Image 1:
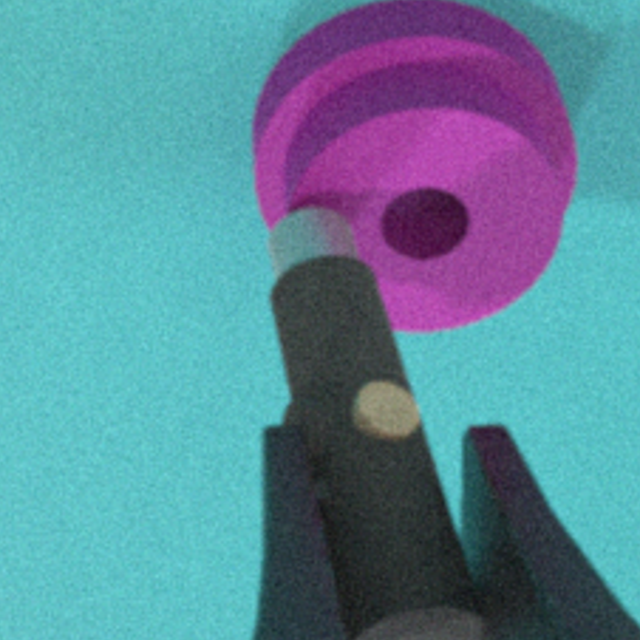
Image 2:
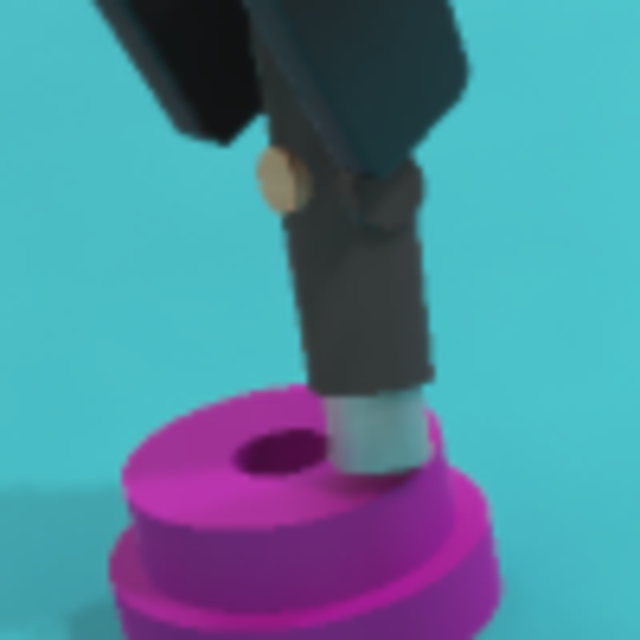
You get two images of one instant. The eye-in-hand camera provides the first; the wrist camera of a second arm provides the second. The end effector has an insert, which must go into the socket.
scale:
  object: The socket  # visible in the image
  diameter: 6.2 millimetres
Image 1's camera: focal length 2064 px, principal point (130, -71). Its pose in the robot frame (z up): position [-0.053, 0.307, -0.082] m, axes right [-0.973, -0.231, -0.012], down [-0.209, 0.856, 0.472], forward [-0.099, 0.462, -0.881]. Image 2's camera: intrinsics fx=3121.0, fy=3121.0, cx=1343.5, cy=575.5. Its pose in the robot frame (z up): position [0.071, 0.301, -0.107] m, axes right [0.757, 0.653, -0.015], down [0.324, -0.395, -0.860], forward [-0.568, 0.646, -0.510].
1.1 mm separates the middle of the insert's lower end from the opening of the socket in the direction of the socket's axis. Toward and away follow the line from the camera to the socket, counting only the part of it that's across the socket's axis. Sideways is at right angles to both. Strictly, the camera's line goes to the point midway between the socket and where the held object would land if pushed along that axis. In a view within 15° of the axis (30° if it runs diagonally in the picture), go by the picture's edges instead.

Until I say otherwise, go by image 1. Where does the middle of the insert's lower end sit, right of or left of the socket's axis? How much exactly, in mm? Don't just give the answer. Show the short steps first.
Tip at (308, 235), socket at (425, 223)
Gap along the axis ≈ 1.1 mm
Pushed straight in, it lands at (307, 225)
Its miss has a component of 116.6 px left
Scale that way ≈ 14.49 px/mm
Offset = 116.6 / 14.49 = 8.0 mm
Final answer: left, 8.0 mm
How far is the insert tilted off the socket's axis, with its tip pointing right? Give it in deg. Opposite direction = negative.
-6
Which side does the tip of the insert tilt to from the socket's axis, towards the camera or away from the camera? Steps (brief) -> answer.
If it were straight, the insert would be seen about 37° from end-on
It's seen about 51° from end-on
Its rear end leans 51 - 37 = 14° away from the camera, so its tip points towards the camera
Final answer: towards
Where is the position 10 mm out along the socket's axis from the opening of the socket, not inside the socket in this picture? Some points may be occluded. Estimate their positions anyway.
(442, 315)
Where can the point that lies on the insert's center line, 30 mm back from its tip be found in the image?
(411, 627)
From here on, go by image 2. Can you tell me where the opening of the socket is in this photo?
(283, 452)
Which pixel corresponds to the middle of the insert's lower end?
(382, 462)
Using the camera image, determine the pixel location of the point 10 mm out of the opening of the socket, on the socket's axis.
(252, 307)
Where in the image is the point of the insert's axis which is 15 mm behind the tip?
(350, 217)
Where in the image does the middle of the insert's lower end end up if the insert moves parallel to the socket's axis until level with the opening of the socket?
(385, 479)
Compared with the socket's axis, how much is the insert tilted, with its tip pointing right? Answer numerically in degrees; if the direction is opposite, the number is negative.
-4
